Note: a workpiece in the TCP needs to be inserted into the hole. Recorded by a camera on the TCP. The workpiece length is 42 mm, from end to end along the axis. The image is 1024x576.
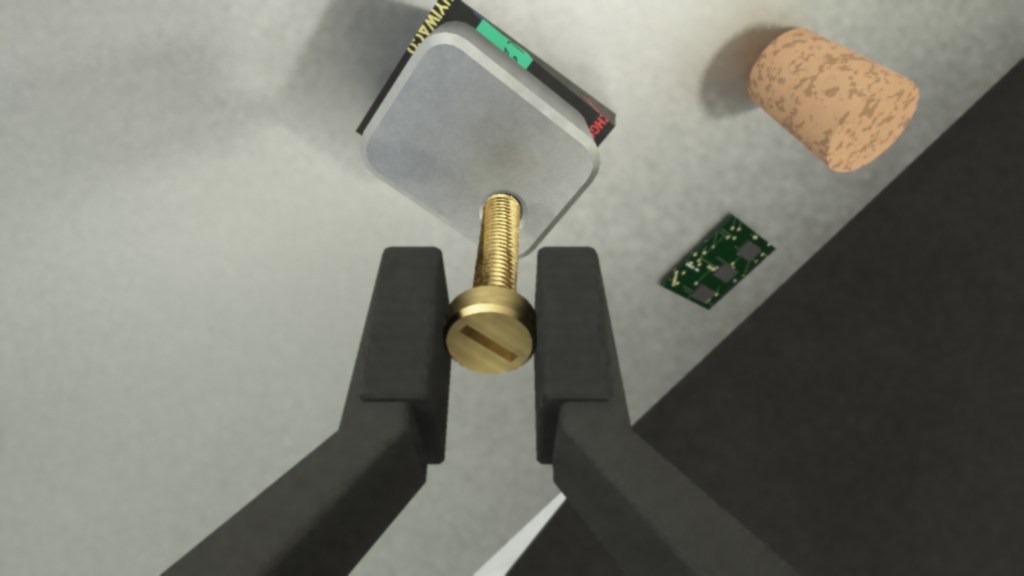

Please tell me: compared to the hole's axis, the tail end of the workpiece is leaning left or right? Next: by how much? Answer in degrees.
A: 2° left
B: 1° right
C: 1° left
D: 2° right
A

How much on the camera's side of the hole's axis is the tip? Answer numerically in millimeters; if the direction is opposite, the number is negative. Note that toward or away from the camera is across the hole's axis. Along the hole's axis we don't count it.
6

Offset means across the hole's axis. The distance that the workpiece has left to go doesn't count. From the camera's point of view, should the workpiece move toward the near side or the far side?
Toward the far side.

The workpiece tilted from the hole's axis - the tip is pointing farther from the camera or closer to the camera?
Closer
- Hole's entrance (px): x=503, y=213
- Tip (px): x=501, y=209
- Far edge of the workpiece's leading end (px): x=501, y=224
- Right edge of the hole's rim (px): x=523, y=213
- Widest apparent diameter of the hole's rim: 39 px
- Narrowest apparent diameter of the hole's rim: 36 px
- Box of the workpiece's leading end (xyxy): [483, 193, 519, 224]
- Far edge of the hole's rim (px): x=502, y=231
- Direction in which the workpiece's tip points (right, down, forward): [0.03, -0.62, 0.79]
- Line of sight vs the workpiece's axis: 31°
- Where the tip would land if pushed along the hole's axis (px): x=502, y=188
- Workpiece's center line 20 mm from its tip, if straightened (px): x=500, y=249
